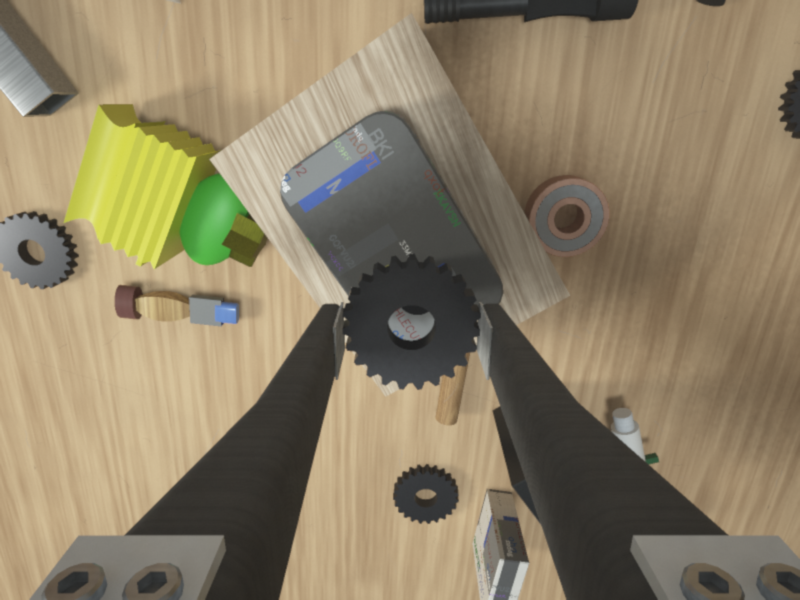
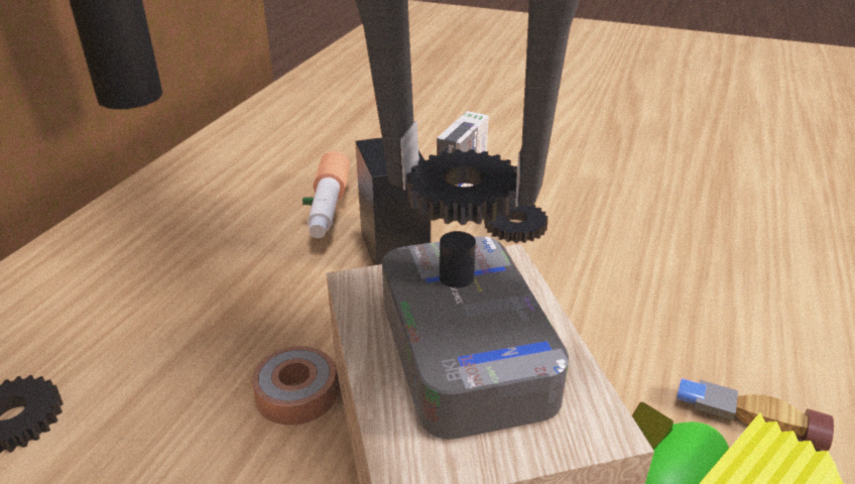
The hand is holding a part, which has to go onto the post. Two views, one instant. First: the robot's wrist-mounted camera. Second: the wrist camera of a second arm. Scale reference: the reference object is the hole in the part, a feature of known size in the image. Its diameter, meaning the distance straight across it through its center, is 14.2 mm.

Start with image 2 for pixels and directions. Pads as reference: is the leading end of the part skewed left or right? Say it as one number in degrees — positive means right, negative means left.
0

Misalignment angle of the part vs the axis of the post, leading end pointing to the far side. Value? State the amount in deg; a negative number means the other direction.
1

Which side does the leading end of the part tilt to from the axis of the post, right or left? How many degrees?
right, 2 deg

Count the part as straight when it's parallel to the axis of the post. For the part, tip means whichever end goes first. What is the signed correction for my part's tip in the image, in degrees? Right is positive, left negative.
-2°

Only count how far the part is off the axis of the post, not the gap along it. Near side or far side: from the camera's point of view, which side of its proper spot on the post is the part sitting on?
Near side

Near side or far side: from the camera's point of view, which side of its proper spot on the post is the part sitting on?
Near side
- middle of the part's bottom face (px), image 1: (411, 319)
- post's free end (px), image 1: (417, 296)
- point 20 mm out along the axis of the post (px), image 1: (417, 319)
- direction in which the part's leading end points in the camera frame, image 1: [0.00, -0.33, 0.94]
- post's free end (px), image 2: (457, 240)
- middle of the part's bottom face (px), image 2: (463, 193)
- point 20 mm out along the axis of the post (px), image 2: (459, 195)
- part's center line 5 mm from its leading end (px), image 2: (463, 181)
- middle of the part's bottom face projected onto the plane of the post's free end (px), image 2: (462, 242)
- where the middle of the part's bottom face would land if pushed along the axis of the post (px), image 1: (411, 294)
